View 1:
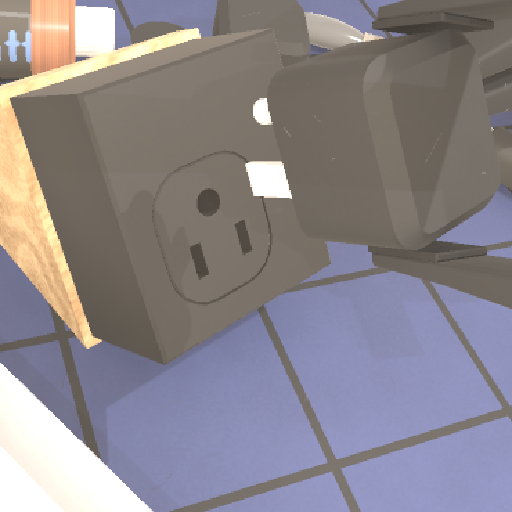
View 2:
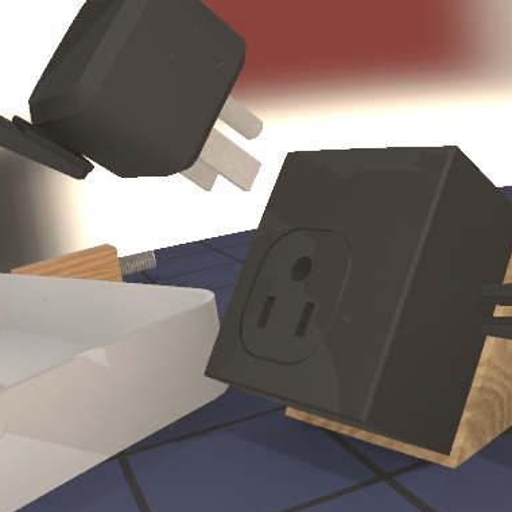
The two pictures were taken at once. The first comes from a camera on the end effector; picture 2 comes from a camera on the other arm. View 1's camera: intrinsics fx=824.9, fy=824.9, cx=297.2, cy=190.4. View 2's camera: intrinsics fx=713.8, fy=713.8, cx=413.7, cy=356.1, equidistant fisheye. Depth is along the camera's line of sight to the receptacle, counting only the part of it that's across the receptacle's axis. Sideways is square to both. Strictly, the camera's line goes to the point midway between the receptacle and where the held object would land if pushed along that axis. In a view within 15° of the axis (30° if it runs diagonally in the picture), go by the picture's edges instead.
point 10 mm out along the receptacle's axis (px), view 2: [260, 276]
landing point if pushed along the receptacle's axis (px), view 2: [324, 211]

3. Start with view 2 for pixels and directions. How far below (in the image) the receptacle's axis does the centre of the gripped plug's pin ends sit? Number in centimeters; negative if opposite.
-1.9
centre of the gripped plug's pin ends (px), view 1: [269, 141]

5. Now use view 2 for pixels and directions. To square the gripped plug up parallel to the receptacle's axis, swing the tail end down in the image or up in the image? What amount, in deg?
down, 2°

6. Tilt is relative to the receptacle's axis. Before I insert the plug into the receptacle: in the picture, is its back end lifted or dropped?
Lifted
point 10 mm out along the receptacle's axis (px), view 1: [244, 231]
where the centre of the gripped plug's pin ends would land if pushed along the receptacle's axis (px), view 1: [192, 139]
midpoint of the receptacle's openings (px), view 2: [292, 293]
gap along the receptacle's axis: 2.6 cm
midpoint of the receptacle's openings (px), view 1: [215, 227]

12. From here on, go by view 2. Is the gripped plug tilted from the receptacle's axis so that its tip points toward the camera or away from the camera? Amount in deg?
0°
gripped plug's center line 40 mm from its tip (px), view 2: [90, 44]
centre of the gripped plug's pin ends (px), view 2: [244, 156]
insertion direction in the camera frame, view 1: [-0.66, -0.06, 0.75]
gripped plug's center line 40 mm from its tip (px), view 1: [438, 137]

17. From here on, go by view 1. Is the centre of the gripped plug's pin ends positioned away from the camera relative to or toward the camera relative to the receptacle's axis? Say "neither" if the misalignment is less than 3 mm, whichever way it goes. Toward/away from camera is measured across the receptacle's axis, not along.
toward

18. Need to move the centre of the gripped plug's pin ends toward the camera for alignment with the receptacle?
no
